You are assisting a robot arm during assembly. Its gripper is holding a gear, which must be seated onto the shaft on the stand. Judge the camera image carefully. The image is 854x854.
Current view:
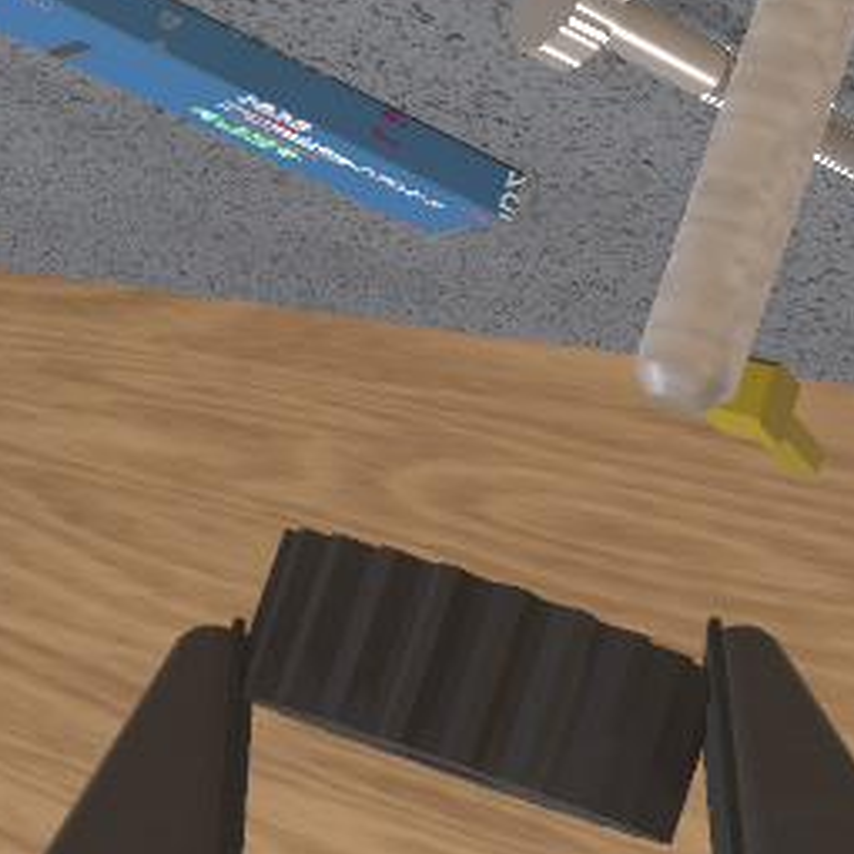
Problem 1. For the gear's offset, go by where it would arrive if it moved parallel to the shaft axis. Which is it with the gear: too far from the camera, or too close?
Too close to the camera, 2 mm.
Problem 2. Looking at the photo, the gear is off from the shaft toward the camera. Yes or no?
Yes
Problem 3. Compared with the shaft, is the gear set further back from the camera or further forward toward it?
Further forward
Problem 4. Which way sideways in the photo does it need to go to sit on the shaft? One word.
right
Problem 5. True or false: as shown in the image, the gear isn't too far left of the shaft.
False
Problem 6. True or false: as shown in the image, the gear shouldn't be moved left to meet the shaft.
True
